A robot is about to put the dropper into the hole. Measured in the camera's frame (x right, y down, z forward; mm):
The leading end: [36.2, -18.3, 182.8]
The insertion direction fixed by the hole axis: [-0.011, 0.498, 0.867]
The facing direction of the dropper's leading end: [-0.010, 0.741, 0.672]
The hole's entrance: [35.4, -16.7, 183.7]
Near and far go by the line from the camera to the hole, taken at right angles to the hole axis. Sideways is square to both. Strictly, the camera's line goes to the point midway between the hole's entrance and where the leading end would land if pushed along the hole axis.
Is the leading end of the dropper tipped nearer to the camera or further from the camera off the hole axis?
nearer

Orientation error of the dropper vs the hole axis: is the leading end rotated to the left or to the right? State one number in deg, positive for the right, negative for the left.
6

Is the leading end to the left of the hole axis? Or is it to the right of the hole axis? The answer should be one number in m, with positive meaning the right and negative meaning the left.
0.0005

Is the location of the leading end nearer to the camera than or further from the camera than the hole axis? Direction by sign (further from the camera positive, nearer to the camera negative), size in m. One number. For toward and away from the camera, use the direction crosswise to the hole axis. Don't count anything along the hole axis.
0.0011
